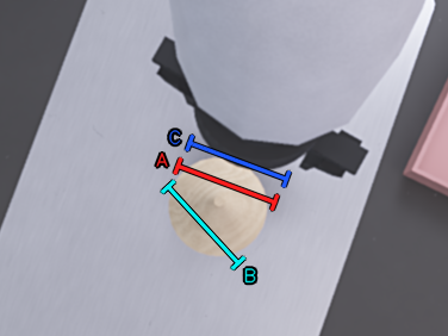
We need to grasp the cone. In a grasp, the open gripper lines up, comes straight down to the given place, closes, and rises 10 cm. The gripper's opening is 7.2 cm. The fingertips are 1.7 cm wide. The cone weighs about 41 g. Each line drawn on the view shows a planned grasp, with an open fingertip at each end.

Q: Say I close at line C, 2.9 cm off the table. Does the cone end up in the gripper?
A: No.
